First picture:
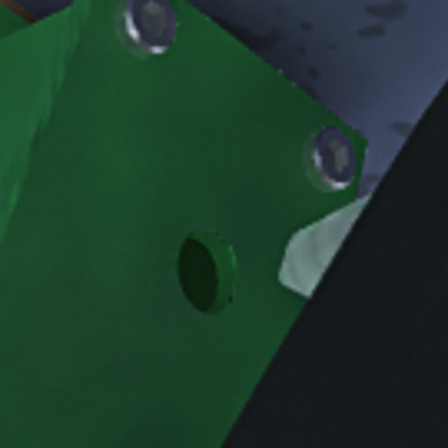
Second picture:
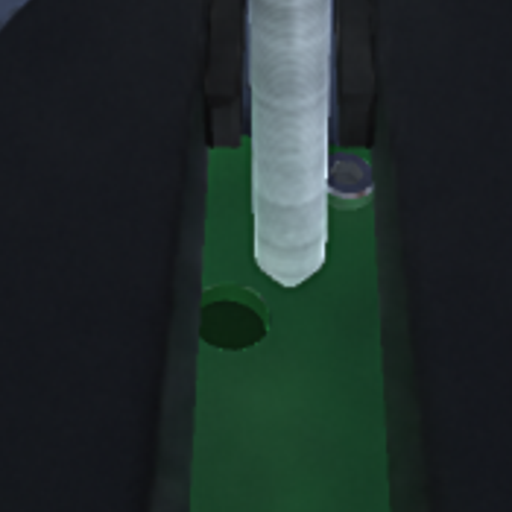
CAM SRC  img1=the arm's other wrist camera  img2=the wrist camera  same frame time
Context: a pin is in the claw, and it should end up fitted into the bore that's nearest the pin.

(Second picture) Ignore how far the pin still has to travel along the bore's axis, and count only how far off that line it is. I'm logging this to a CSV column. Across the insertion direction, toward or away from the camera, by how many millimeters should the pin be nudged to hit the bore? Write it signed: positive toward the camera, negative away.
0.7
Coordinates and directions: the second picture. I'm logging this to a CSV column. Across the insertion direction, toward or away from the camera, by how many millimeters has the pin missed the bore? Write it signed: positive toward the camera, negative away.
-0.7
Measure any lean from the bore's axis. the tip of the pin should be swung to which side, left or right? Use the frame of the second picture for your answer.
left
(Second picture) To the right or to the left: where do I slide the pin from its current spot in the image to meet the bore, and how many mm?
To the left, 4.1 mm
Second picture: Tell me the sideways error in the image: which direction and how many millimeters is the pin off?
Right, 4.1 mm
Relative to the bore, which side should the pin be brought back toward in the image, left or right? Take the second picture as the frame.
Left
